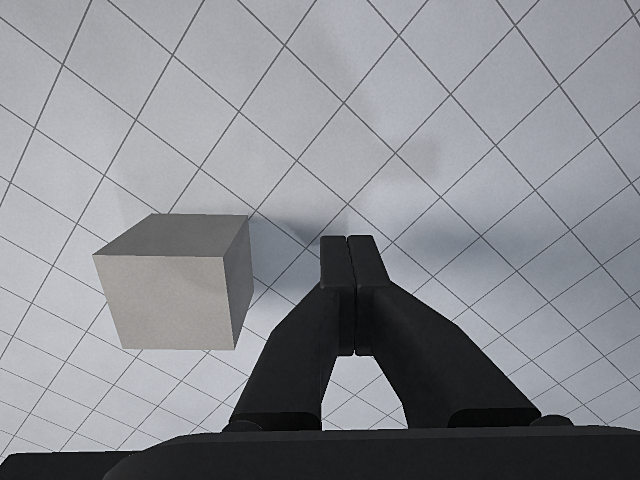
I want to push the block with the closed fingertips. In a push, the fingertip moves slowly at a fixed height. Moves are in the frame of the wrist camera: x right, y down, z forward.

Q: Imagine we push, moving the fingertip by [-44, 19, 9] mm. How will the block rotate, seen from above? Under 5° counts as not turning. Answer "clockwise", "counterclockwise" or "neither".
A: clockwise

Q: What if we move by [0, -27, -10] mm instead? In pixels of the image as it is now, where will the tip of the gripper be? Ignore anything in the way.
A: [348, 175]
